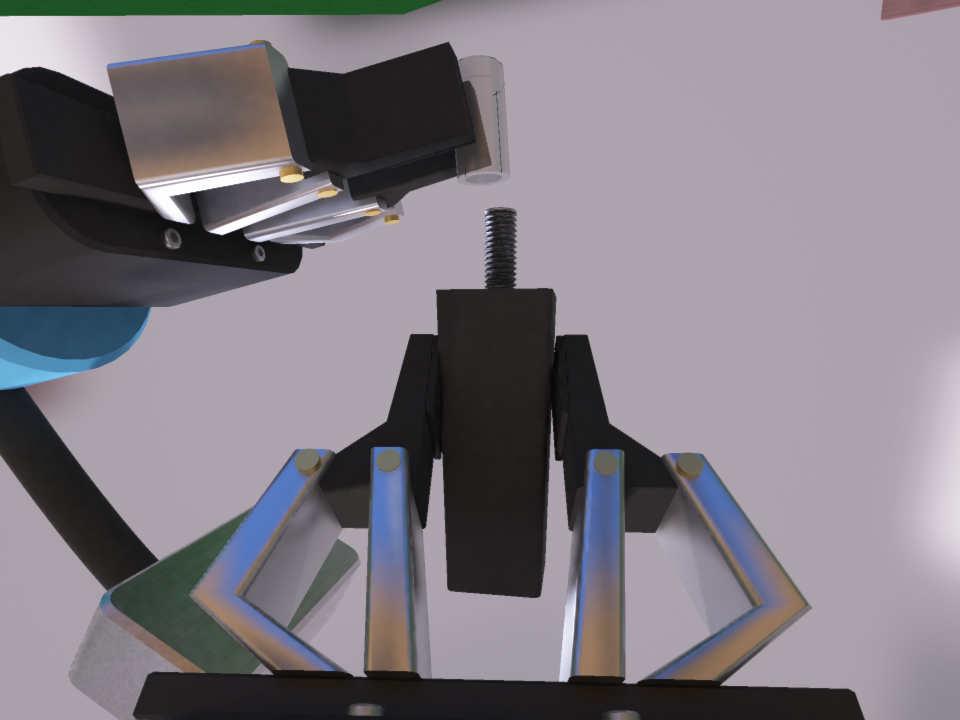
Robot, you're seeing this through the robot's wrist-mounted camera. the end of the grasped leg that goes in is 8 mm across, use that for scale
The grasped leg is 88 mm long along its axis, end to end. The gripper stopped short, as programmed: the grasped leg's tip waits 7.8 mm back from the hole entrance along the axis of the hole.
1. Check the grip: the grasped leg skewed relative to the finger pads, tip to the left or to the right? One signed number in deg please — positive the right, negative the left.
0
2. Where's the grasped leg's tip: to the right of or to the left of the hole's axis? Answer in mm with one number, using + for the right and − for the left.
3.5
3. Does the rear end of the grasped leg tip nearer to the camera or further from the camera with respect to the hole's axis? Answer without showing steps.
Nearer
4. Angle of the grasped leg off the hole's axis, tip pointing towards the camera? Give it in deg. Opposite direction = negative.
-2
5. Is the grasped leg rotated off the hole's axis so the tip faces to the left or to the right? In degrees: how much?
Right, 4°
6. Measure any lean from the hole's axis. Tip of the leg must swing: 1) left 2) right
1
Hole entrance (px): (483, 178)
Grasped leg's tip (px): (500, 210)
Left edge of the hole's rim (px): (465, 180)
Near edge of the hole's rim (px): (483, 173)
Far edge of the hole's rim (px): (484, 183)
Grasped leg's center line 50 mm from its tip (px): (499, 419)
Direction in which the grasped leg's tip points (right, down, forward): [0.00, -1.00, -0.02]
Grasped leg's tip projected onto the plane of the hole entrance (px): (498, 177)
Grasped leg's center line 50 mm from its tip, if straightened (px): (514, 418)
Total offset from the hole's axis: 3.5 mm
